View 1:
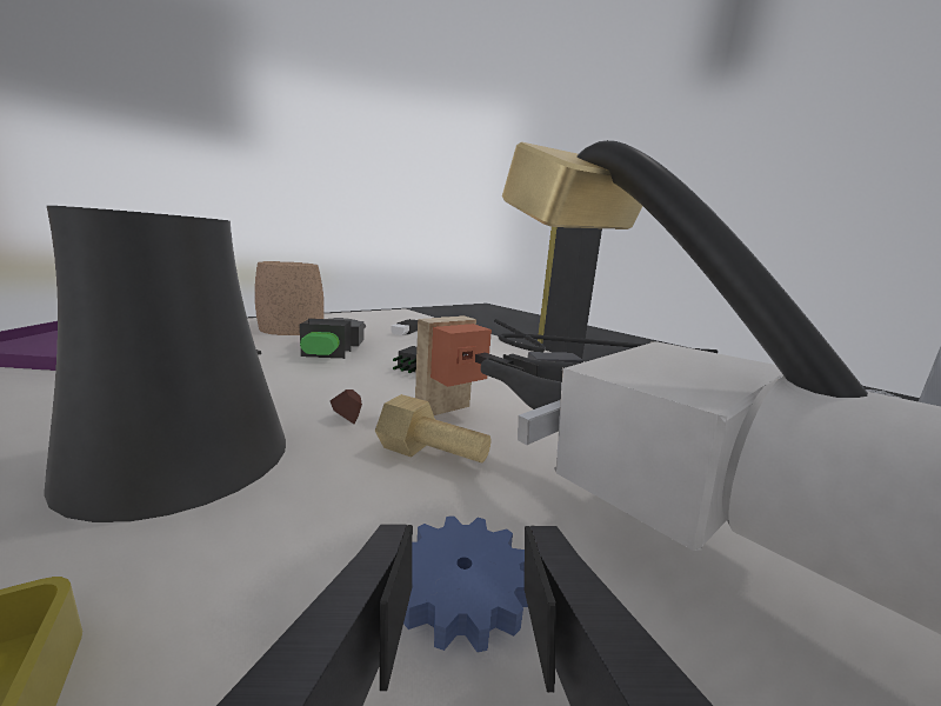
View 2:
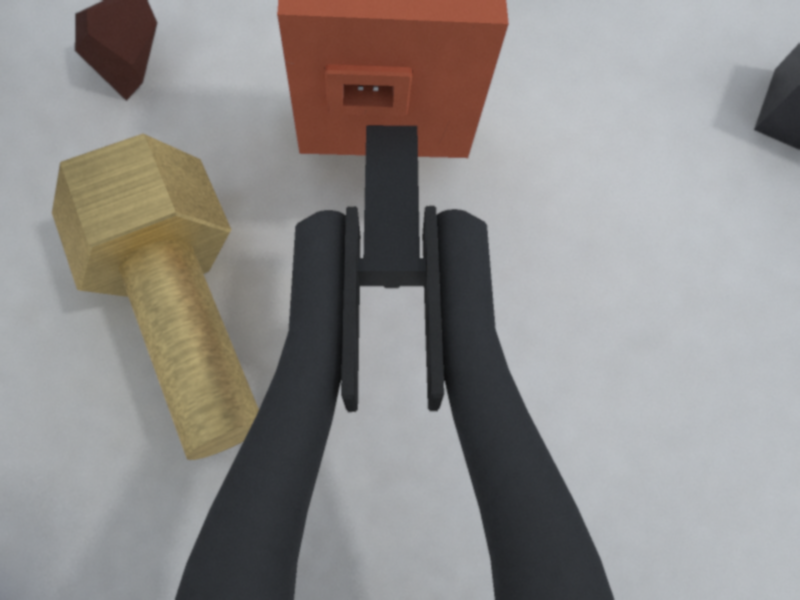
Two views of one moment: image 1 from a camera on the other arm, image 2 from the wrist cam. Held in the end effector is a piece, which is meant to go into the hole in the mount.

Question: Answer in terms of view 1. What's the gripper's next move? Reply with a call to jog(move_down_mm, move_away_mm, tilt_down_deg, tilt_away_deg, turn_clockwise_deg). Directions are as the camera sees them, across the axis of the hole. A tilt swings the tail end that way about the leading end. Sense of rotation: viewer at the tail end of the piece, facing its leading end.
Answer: jog(2.1, -3.3, 2, 1, 3)
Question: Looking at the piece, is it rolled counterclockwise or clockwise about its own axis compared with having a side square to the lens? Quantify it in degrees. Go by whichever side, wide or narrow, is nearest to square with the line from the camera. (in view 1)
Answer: Unclear from this view: probably between 13 degrees counterclockwise and 43 degrees counterclockwise. I'd look again from closer, or from another side.
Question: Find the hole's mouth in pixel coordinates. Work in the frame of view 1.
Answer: [467, 355]
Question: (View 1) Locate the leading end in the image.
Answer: [479, 357]
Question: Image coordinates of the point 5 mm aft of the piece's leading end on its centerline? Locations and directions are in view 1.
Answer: [485, 358]
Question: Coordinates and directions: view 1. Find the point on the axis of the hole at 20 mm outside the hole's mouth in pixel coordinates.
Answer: [487, 364]
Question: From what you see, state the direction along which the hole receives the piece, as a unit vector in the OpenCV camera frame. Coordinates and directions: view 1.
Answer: [-0.62, -0.25, 0.75]
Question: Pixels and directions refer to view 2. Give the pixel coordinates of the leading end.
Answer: [391, 134]
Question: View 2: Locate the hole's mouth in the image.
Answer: [368, 96]
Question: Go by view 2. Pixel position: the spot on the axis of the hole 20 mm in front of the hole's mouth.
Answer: [367, 202]
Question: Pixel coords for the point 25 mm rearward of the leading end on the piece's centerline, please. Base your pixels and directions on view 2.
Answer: [391, 276]
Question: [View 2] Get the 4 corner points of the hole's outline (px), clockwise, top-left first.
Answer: [342, 84], [394, 85], [392, 107], [343, 105]
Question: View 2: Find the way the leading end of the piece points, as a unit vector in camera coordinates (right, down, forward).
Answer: [0.00, -0.92, 0.40]
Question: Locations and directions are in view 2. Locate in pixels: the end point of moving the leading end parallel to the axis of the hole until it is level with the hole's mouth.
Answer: [391, 94]
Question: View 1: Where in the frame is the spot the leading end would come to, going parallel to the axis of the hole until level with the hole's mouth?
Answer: [472, 353]
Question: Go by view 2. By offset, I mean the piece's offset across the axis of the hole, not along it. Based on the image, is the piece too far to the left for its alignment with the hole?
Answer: No
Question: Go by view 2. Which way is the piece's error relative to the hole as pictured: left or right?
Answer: Right
